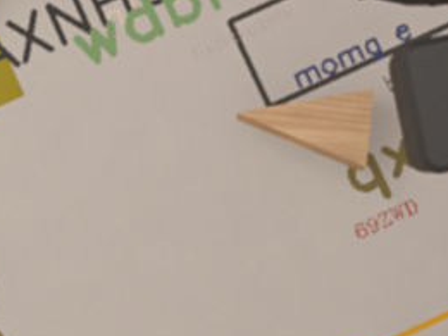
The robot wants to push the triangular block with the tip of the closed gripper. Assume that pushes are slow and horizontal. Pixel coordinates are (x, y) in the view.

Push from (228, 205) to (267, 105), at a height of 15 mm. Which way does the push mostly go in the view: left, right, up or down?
up

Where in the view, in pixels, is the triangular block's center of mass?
(324, 125)

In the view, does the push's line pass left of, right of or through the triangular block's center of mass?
Left of it

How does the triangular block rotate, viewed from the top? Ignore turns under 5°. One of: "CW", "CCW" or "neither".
CW
